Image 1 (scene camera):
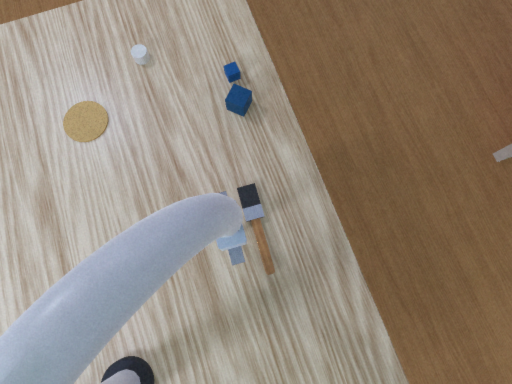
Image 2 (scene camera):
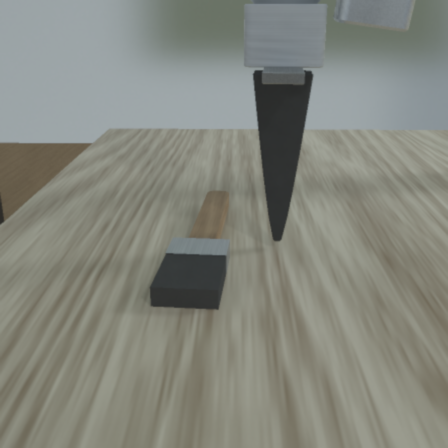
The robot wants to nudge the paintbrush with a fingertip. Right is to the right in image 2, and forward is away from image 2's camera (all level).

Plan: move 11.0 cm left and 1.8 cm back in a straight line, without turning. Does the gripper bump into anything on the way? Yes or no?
Yes
